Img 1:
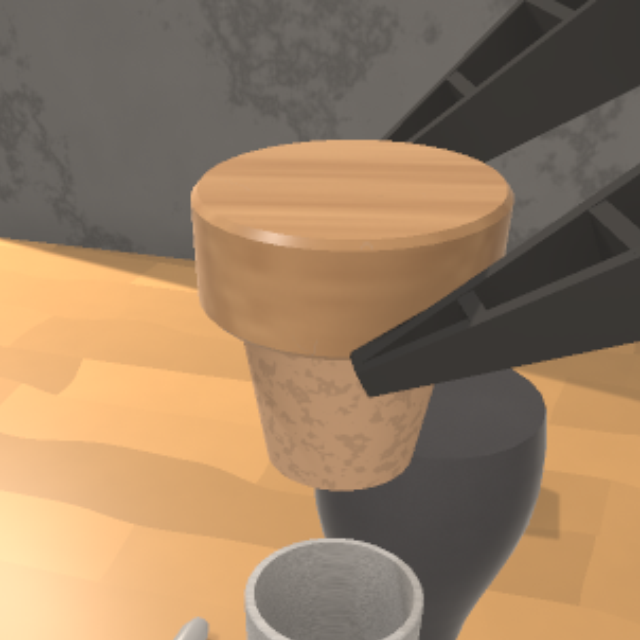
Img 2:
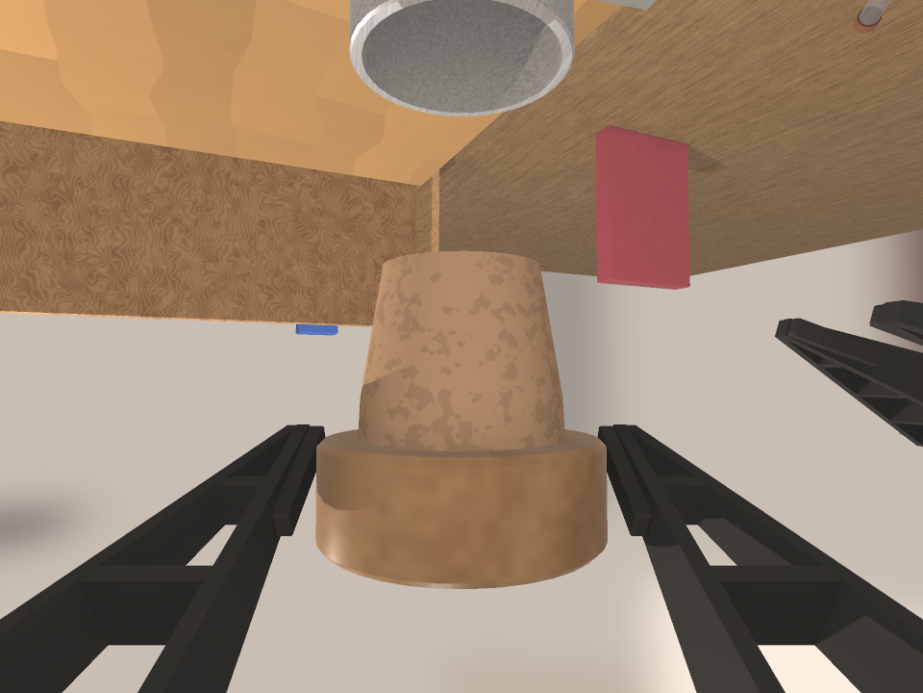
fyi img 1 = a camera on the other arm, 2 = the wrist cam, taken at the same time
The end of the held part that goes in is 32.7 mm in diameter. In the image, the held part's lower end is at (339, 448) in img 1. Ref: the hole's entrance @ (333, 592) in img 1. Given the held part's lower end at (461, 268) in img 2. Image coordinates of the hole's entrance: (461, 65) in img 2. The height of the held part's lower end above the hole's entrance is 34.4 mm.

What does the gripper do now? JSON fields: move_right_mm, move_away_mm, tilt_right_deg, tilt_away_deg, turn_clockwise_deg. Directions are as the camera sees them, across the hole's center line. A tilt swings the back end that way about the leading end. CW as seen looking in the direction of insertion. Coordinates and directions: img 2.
{"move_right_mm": 0.0, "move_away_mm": -0.2, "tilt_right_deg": 0, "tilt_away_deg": 0, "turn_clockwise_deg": 0}
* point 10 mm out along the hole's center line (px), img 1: (335, 554)
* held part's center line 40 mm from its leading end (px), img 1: (349, 210)
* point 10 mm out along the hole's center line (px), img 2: (461, 123)
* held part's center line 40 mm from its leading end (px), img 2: (461, 512)
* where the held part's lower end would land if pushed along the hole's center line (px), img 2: (461, 66)
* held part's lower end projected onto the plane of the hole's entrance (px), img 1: (333, 592)
